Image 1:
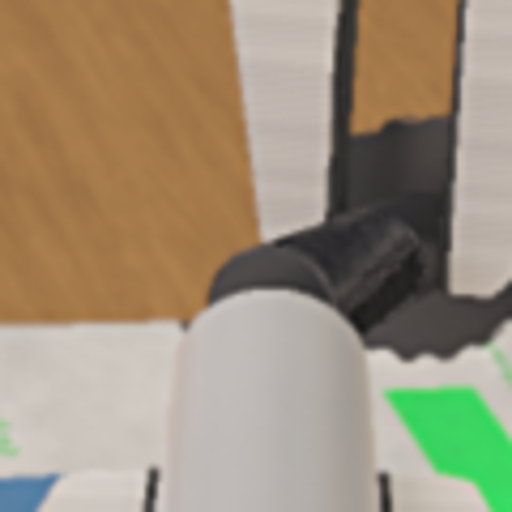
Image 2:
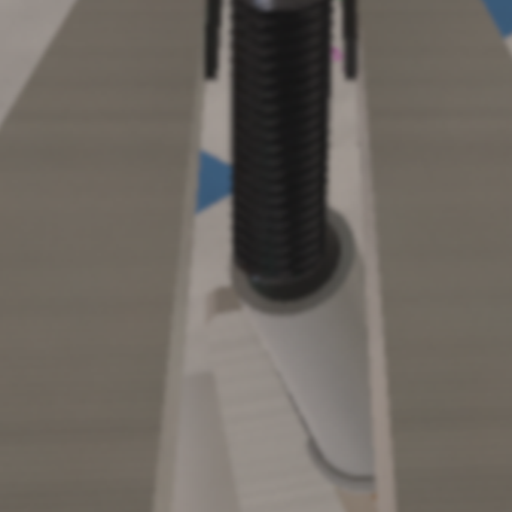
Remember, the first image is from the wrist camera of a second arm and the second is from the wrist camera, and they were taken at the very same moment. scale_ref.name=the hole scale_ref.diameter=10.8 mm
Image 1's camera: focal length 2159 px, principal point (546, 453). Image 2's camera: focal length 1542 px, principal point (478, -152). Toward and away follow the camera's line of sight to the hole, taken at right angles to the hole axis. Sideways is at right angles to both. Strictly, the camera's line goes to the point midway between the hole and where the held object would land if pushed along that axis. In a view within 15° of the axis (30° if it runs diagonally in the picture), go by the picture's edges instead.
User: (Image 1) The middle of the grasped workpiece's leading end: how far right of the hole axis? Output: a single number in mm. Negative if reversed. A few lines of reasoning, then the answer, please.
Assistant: Leading end at (270, 313), hole at (271, 380)
Gap along the axis ≈ 5.5 mm
Pushed straight in, it lands at (269, 346)
Its miss has a component of 2.3 px left
Scale that way ≈ 14.52 px/mm
Offset = 2.3 / 14.52 = 0.2 mm
=> -0.2

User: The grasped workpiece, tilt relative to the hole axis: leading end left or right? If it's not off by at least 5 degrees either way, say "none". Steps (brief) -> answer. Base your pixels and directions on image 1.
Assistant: Leading end at (270, 313)
50 mm back along its center line: (407, 247)
If it were straight, that would be at (275, 90)
The difference has a component of 136.3 px right
At about 10.82 px/mm, that's 136.3 / 10.82 = 12.6 mm
Its back end leans asin(12.6 / 50) = 15° that way, so its leading end points left
=> Left

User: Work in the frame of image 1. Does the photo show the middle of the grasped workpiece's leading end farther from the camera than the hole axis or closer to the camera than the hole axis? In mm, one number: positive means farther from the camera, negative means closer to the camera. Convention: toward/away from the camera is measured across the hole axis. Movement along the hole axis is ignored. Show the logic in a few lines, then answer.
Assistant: Image 1: leading end at (270, 313), hole at (271, 380)
Image 2: leading end at (278, 251), hole at (292, 256)
Let g be the gap along the axis, d the offset away from image 1's camera, and s the offset to the right in image 1
s ≈ -0.2 mm
In image 1 it looks 4.8 mm out along the axis: 0.44 g - 0.9 d = 4.8
In image 2 it looks 1.1 mm out along the axis: 0.56 g + 0.78 d - 0.28 s = 1.1
Solving: g = 5.5 mm, d = -2.6 mm
=> -2.6

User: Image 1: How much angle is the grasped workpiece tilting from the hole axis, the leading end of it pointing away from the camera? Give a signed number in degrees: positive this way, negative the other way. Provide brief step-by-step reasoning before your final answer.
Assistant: Leading end at (270, 313)
50 mm back along its center line: (407, 247)
If it were straight, that would be at (275, 90)
The difference has a component of 138.3 px farther from the camera
At about 10.18 px/mm, that's 138.3 / 10.18 = 13.6 mm
Its back end leans asin(13.6 / 50) = 16° that way, so its leading end points closer to the camera
=> -16
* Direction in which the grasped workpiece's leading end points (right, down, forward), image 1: [-0.13, 0.19, -0.97]
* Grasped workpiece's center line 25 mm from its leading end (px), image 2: (281, 53)
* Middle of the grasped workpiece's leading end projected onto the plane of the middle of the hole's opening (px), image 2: (291, 278)

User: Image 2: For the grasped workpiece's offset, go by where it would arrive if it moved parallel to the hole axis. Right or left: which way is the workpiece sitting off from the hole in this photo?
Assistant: left

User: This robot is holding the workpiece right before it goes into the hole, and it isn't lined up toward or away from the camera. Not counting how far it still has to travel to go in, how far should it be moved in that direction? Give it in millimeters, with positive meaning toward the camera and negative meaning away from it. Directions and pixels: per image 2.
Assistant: -2.4 mm
